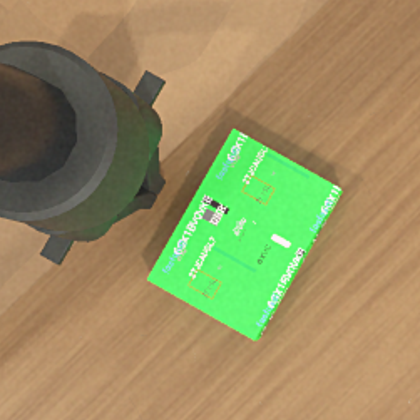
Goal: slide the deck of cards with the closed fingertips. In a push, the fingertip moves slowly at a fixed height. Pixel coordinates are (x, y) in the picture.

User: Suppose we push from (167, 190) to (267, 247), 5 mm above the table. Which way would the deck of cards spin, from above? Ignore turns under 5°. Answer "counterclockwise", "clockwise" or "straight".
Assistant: straight
